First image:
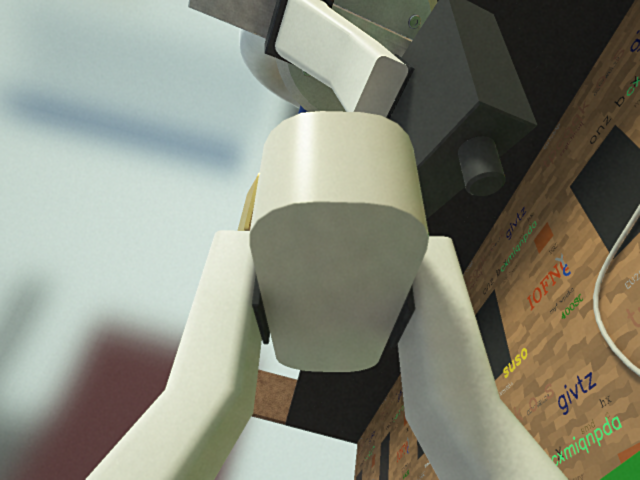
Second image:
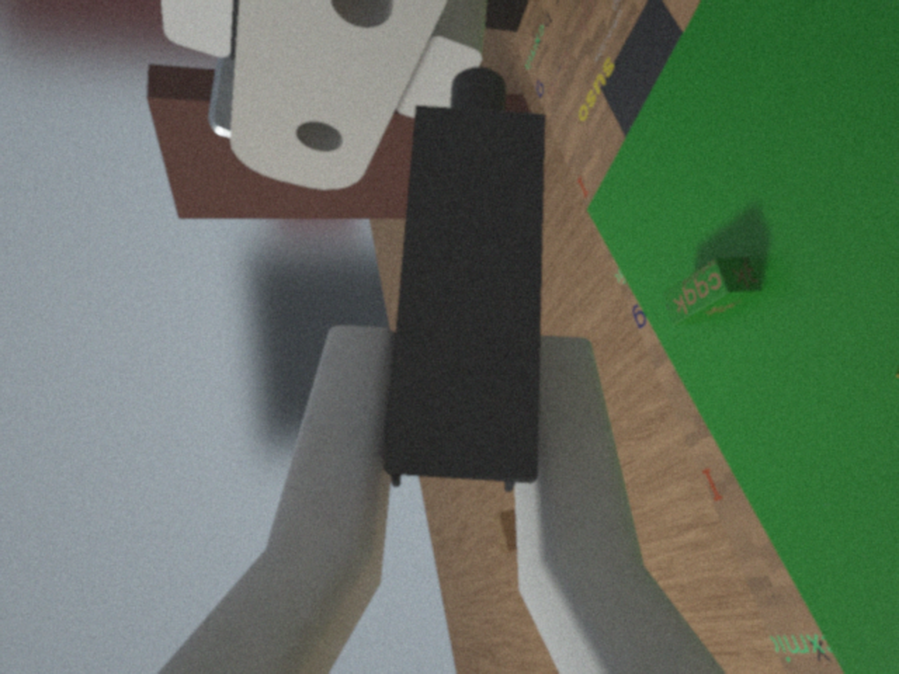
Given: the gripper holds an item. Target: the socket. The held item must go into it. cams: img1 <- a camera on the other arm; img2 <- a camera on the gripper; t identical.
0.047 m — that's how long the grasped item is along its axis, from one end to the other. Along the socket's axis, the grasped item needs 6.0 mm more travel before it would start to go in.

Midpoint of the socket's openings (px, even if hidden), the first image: (342, 239)
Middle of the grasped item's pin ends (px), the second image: (471, 146)
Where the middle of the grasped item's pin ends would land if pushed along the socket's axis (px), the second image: (472, 113)

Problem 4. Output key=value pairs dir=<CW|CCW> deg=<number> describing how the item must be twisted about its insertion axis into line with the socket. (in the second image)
dir=CW deg=22
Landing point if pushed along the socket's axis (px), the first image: (443, 248)
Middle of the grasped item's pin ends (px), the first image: (438, 224)

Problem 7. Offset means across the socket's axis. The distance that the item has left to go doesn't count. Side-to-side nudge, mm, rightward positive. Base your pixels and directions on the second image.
-19.9 mm
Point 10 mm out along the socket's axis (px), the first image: (342, 201)

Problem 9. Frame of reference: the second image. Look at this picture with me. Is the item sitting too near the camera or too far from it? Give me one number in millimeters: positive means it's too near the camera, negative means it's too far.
-3.9 mm

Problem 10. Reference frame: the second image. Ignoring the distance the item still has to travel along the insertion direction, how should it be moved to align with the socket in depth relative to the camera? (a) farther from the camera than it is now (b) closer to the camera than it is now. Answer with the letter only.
b

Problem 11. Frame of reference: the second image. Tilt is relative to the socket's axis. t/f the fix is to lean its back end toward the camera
true

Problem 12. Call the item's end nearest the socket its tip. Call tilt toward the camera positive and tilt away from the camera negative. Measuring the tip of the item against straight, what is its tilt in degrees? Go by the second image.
+4°
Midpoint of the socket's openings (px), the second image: (337, 79)
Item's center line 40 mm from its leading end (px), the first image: (416, 97)
